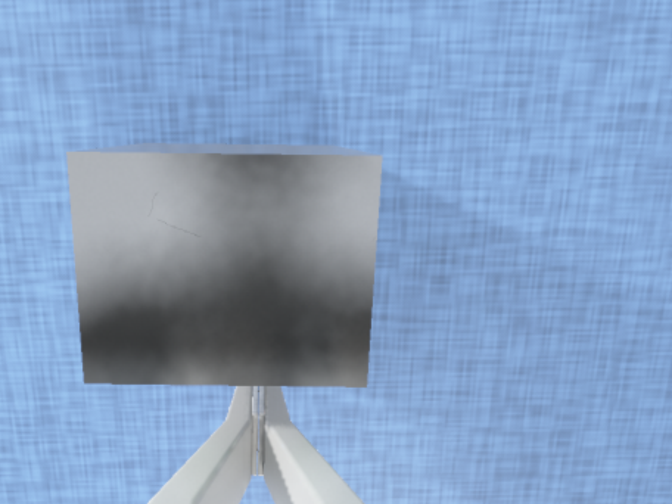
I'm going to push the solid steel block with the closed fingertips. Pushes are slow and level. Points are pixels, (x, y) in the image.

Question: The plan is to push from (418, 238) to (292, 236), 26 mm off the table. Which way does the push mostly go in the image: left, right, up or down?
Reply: left

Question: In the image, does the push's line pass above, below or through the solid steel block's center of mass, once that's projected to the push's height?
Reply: Through it

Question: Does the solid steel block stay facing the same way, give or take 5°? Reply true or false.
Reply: true
